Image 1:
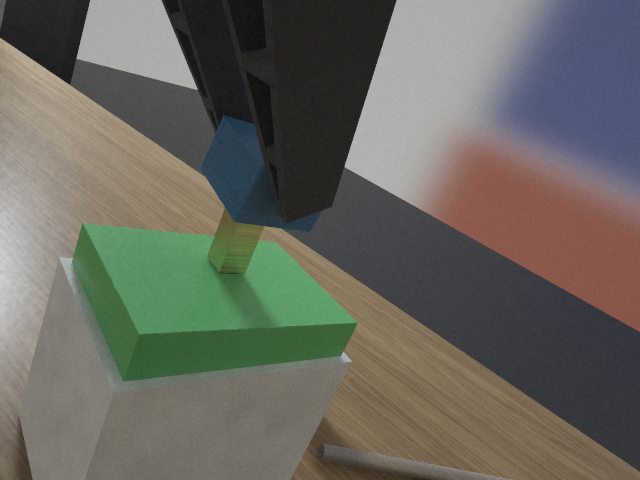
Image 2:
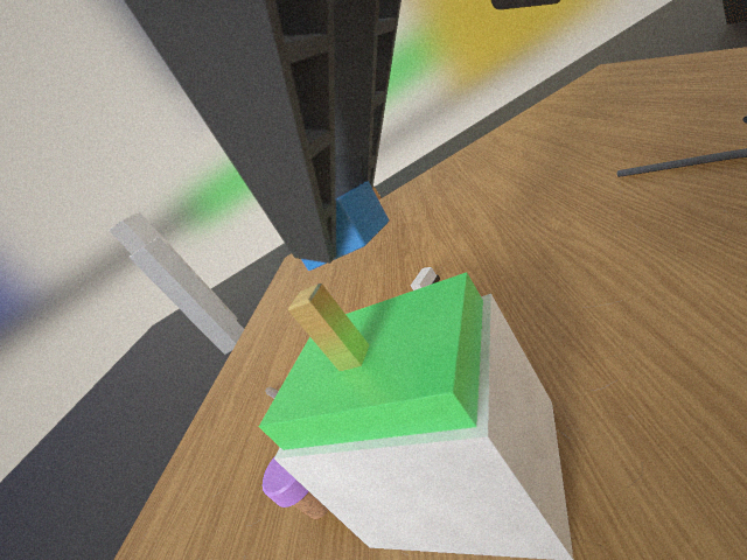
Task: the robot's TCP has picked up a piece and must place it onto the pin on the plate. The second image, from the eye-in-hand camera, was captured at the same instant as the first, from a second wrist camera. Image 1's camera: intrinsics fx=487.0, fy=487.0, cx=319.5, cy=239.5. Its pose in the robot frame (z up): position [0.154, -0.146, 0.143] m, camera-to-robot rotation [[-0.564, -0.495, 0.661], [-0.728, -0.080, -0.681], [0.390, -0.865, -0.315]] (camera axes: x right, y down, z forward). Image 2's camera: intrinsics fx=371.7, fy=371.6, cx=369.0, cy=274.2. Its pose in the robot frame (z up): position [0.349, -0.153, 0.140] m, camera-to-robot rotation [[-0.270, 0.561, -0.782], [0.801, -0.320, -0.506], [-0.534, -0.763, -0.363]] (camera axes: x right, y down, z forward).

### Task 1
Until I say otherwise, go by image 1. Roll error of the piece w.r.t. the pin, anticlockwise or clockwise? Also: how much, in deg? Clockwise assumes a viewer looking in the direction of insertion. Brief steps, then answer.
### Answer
Across its bottom, its midline runs from (215, 193) to (291, 206)
Matched to the pin, that would run from (215, 193) to (290, 206)
So it's rolled about 1° clockwise
Answer: clockwise, 1 degree

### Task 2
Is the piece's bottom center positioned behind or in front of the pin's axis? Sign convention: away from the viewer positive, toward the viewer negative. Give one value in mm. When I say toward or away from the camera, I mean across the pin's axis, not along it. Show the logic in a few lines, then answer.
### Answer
Image 1: bottom at (255, 200), pin at (257, 184)
Image 2: bottom at (350, 245), pin at (303, 295)
Let g be the gap along the axis, d the offset away from image 1's camera, and s the offset to the right in image 1
s ≈ 1.1 mm
In image 1 it looks -4.0 mm out along the axis: 0.96 g + 0.26 d = -4.0
In image 2 it looks 21.7 mm across the axis (right is positive): -0.98 d - 0.18 s = 21.7
Solving: g = 1.9 mm, d = -22.3 mm
Answer: -22.3

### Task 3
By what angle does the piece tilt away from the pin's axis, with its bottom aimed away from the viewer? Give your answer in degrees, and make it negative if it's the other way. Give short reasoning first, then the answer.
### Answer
If it were straight, the piece would be seen about 73° from end-on
It's seen about 66° from end-on
Its back end leans 73 - 66 = 7° toward the viewer, so its bottom points away from the viewer
Answer: 7

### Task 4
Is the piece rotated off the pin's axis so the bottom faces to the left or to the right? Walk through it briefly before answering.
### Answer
Bottom at (255, 200)
10 mm back along its center line: (272, 167)
If it were straight, that would be at (269, 164)
The difference has a component of 3.8 px to the right
At about 4.12 px/mm, that's 3.8 / 4.12 = 0.9 mm
Its back end leans asin(0.9 / 10) = 5° that way, so its bottom points to the left
Answer: left

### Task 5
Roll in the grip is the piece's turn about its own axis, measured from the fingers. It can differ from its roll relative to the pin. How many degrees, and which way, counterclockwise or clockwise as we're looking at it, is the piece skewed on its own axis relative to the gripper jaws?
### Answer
3 degrees counterclockwise

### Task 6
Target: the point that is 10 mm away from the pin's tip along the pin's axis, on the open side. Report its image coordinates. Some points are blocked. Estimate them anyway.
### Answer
(269, 153)

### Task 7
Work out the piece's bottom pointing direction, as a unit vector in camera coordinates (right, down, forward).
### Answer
[-0.47, 0.78, 0.42]

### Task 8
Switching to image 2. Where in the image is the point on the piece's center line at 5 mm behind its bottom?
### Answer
(342, 232)

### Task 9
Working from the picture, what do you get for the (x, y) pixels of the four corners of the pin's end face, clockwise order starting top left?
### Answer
(300, 291), (318, 283), (307, 299), (289, 306)

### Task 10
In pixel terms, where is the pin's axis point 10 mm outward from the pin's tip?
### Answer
(283, 270)

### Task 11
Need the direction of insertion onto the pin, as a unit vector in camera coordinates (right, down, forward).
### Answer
[0.53, 0.76, 0.36]

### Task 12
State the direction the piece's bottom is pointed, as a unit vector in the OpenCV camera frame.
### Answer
[0.48, 0.84, 0.24]

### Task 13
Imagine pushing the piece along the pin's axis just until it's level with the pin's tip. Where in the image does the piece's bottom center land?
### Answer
(353, 250)

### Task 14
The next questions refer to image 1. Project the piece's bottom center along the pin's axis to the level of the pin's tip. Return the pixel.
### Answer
(252, 207)

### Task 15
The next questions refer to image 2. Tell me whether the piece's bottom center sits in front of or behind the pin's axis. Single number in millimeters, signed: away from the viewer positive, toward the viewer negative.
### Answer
7.1

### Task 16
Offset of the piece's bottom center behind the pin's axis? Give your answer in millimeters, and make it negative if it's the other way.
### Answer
7.1
